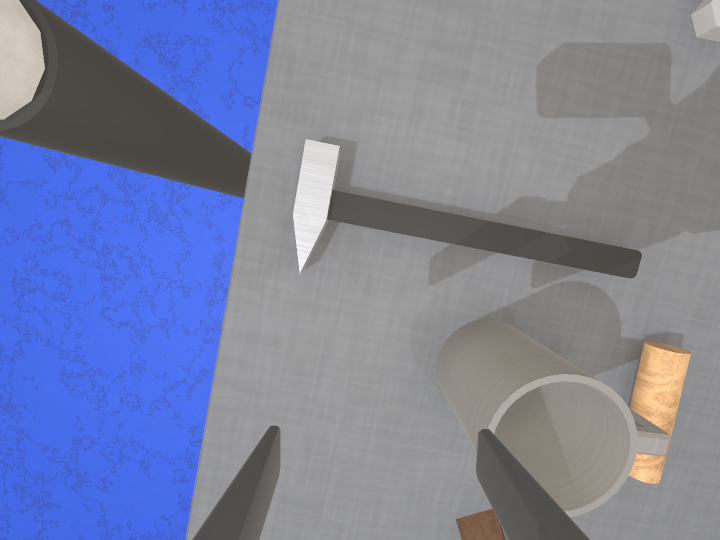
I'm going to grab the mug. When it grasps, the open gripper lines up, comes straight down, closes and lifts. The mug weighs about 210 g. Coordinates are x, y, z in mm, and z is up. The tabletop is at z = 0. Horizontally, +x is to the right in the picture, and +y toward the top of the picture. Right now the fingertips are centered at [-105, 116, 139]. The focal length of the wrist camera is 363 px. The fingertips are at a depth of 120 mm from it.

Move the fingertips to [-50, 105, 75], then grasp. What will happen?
It's held firmly, and lifts cleanly.

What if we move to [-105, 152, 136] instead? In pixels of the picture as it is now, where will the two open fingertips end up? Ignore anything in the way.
[279, 339] and [478, 343]

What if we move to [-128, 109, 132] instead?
[218, 457] and [403, 460]

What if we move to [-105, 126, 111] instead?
[293, 383] and [454, 386]

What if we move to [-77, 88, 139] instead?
[365, 526] and [555, 528]

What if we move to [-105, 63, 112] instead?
[296, 526] and [450, 528]

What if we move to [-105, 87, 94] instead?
[302, 448] and [441, 450]
